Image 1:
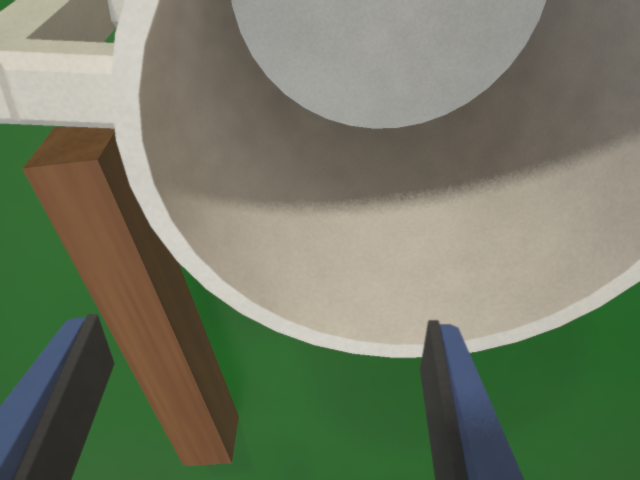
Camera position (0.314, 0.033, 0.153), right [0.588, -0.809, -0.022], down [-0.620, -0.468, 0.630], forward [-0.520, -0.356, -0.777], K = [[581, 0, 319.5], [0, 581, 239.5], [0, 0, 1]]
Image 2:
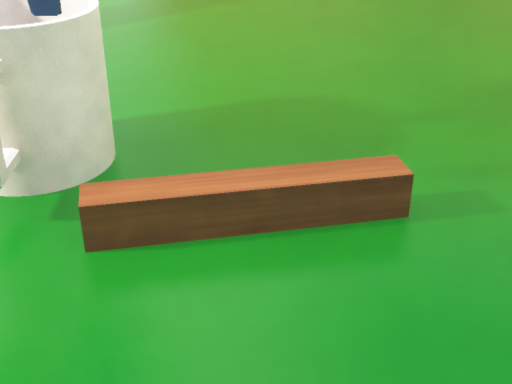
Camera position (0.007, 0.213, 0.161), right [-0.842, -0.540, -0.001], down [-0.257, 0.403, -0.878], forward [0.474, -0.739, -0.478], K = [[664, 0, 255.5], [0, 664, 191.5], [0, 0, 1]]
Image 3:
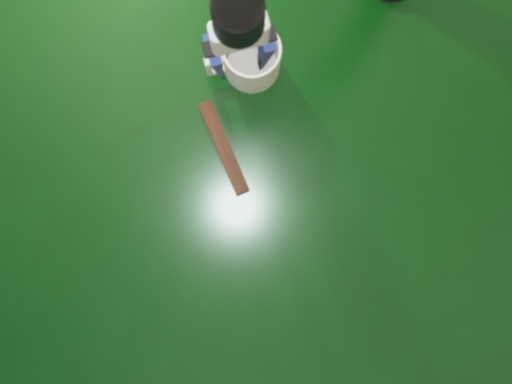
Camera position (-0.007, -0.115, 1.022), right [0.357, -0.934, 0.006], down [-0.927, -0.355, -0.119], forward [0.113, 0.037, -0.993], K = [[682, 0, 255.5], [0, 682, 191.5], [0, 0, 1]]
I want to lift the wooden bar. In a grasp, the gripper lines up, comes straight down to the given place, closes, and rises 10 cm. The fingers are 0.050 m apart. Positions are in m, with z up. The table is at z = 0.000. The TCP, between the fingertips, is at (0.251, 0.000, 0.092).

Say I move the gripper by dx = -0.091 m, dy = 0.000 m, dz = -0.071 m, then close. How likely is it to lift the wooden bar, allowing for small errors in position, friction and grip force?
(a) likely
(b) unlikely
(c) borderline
c

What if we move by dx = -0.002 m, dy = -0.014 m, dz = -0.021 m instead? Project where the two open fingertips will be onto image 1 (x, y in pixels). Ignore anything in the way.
(201, 293) and (457, 297)

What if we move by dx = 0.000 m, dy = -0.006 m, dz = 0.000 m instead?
(144, 354) and (452, 360)

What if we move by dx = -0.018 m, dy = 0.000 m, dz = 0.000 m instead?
(66, 393) and (352, 399)

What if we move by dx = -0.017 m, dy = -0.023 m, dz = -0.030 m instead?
(211, 316) and (431, 320)

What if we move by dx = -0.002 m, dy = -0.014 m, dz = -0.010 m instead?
(191, 335) and (466, 340)

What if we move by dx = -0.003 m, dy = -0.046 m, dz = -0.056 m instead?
(332, 254) and (522, 257)

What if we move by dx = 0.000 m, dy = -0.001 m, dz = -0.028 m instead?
(154, 230) and (409, 234)
